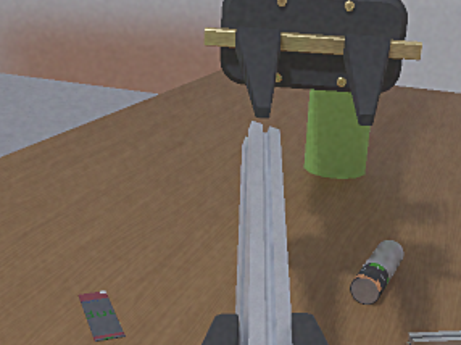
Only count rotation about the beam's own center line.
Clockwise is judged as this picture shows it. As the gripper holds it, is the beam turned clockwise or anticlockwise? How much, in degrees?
Clockwise, 21°
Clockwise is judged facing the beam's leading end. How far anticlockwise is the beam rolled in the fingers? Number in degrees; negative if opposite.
21
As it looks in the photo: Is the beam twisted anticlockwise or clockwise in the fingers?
Clockwise
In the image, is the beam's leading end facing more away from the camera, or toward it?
Away
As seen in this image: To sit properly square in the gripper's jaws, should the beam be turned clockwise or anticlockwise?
Anticlockwise
